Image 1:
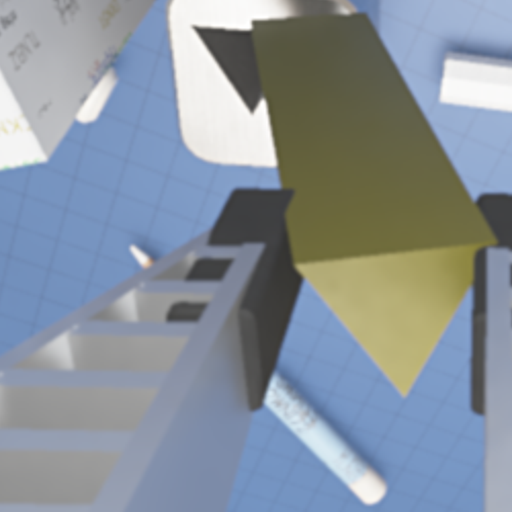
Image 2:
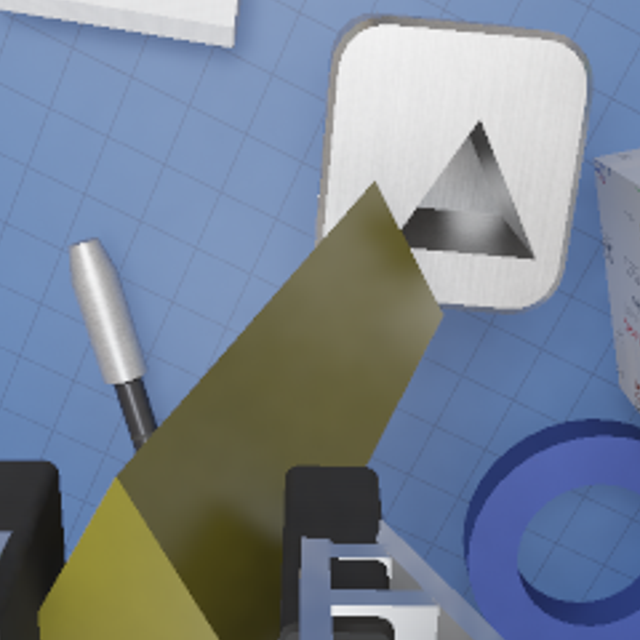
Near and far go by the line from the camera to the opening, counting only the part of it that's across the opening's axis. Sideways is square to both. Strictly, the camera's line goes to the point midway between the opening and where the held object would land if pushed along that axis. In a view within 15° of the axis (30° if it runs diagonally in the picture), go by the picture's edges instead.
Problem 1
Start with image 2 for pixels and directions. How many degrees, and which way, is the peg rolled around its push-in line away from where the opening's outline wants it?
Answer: 3.7° counterclockwise.

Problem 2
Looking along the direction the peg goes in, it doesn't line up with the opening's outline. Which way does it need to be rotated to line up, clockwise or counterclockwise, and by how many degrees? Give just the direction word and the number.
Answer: clockwise 3.7

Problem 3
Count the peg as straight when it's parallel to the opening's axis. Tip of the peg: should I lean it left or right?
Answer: Left.

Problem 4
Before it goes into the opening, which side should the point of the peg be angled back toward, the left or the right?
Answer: It should be angled back toward the left.

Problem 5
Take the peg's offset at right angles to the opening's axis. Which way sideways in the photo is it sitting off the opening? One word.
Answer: left

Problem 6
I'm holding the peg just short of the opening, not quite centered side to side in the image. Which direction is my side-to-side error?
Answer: Leftward.

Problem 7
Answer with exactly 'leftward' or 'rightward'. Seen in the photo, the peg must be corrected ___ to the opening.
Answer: rightward

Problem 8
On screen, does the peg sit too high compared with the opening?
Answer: No

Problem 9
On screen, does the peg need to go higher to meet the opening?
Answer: Yes

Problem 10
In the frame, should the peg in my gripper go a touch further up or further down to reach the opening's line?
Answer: up

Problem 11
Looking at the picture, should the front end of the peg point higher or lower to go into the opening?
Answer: lower
